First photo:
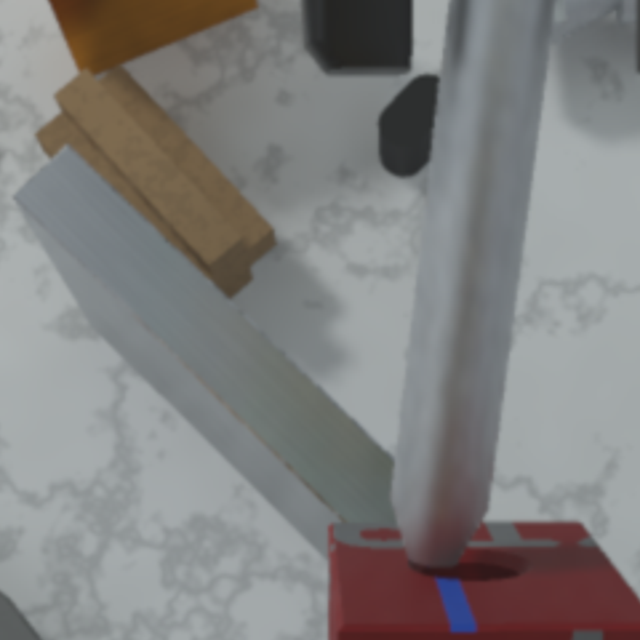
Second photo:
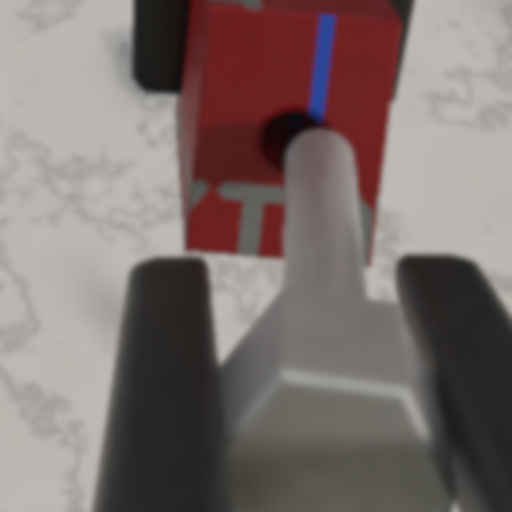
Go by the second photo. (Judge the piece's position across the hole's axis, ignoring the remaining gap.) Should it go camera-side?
Yes.
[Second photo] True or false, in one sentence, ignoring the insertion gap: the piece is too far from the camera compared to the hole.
True, it is too far from the camera.
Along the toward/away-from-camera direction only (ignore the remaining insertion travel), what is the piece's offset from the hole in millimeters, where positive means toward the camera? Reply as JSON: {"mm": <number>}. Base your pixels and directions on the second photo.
{"mm": -0.8}
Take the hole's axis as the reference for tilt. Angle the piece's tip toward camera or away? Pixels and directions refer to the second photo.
toward
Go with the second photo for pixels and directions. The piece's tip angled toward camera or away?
away
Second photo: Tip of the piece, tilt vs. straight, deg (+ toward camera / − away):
-2°
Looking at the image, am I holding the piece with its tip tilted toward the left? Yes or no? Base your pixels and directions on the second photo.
No
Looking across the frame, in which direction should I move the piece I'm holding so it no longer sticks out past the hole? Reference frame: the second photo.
To the left.
